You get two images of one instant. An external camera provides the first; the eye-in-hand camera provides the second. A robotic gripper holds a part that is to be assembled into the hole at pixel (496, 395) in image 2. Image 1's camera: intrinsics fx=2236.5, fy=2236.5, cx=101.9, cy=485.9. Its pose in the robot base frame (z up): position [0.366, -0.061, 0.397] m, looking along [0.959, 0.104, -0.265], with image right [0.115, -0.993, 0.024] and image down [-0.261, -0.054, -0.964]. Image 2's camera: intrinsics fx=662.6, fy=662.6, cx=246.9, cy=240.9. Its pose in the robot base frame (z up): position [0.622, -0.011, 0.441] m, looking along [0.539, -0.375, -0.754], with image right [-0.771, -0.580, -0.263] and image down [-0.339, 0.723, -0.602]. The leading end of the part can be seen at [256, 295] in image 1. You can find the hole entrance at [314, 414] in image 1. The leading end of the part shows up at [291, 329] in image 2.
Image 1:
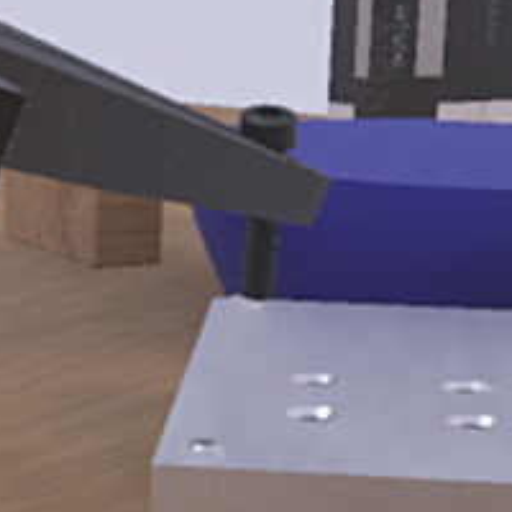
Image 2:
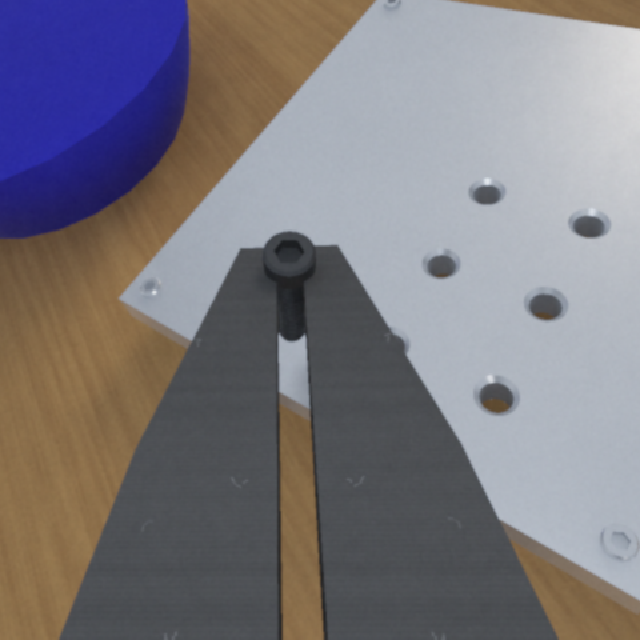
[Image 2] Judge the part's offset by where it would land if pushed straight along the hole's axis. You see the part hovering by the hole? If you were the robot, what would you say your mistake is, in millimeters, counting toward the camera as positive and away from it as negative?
-14.4 mm
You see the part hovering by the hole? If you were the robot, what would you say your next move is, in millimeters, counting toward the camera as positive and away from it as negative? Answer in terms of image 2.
+14.4 mm
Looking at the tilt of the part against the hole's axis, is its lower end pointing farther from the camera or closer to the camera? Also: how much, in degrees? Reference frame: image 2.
farther, 7°
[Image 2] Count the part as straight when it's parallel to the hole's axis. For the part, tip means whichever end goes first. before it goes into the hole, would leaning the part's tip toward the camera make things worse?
no
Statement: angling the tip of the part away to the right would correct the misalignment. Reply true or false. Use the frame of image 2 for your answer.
true
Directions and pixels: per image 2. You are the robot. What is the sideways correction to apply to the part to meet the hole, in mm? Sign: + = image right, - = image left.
+31.5 mm
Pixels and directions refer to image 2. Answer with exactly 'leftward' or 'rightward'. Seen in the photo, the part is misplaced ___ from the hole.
leftward
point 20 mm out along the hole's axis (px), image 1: [322, 256]
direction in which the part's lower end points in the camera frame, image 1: [-0.03, 0.88, 0.47]
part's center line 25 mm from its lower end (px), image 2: [289, 256]
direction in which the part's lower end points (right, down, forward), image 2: [0.07, 0.54, 0.84]
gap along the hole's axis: 0.0086 m
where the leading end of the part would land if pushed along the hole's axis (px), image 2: [301, 352]
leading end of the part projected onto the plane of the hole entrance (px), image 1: [253, 356]
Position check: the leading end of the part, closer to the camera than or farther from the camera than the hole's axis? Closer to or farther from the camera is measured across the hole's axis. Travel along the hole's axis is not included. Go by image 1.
farther
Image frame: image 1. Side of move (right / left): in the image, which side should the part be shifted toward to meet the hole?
Right
